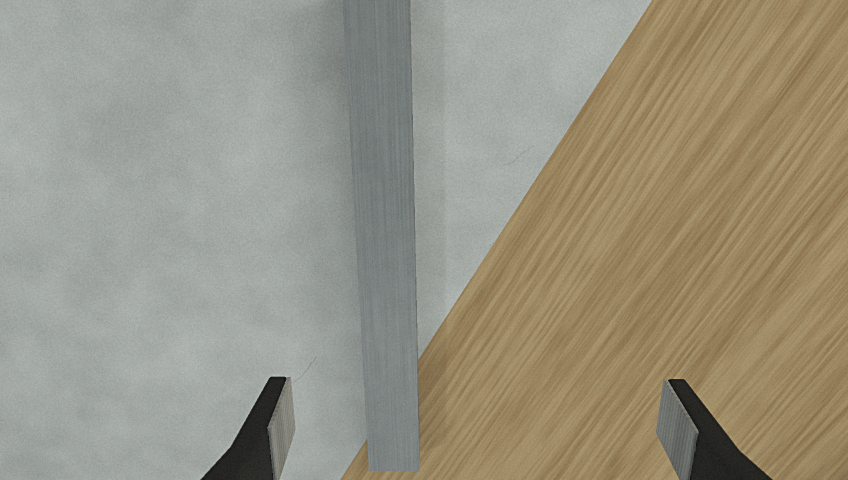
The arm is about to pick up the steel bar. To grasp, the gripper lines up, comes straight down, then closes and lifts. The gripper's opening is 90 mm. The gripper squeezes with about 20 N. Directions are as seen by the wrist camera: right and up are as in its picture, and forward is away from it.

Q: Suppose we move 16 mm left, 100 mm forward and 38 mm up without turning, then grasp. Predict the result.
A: It's held firmly, and lifts cleanly.
